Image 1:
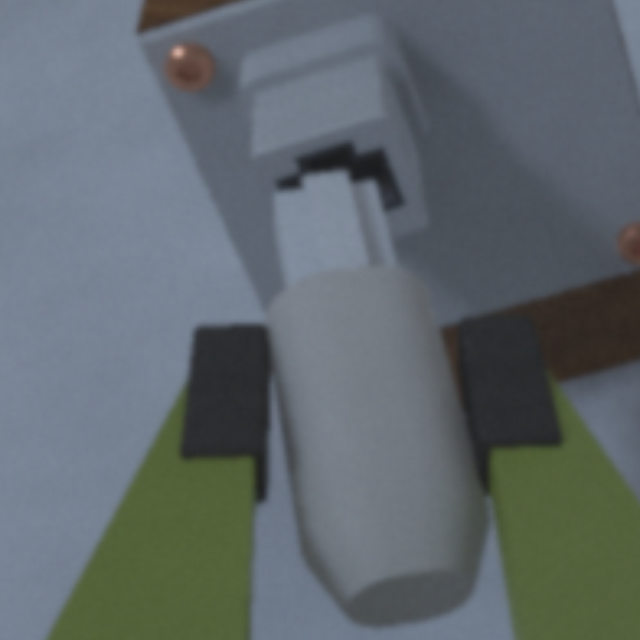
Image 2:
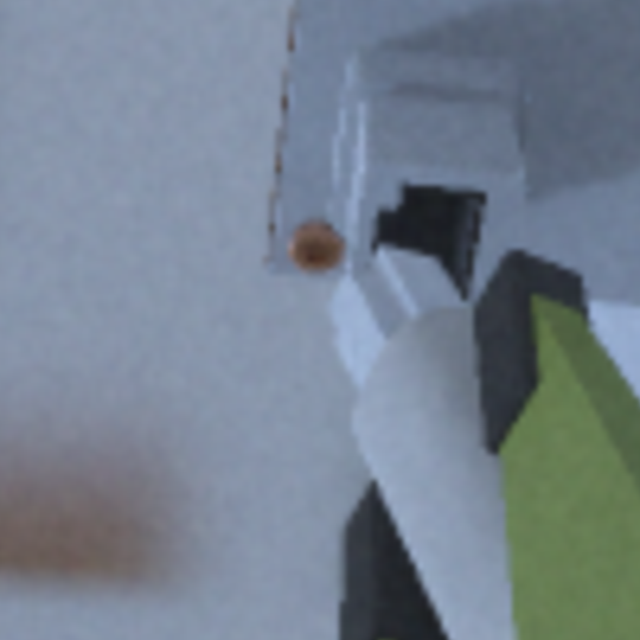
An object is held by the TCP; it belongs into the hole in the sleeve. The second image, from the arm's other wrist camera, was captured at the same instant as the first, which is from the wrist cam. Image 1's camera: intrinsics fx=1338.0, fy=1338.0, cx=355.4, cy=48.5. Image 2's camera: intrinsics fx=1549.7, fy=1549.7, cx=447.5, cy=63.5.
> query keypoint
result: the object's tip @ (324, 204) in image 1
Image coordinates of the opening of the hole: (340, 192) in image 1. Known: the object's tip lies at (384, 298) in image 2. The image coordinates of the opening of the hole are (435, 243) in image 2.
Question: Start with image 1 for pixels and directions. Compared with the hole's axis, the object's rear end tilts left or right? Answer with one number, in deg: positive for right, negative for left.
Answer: 7
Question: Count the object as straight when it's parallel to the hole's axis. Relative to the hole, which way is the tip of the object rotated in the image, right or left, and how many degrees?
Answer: Left, 7 degrees
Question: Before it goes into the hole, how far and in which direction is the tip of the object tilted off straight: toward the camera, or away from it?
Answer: 15° toward the camera
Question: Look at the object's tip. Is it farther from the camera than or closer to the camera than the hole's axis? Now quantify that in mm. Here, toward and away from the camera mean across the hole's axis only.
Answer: Closer, 5 mm
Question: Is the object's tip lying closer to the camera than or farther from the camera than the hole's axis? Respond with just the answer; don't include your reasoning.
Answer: Closer
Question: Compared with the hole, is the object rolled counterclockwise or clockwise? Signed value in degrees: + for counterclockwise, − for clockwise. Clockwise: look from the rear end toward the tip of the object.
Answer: -18
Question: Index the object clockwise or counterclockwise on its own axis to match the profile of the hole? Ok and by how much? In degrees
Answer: Counterclockwise, 18°
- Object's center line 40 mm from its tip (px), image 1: (393, 520)
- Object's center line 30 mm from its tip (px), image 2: (489, 487)
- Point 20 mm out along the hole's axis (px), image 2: (444, 357)
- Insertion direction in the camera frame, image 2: [-0.05, -0.44, 0.90]
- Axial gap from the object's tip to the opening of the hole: 10 mm
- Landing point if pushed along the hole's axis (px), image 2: (382, 242)
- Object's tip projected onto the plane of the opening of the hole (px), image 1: (322, 157)
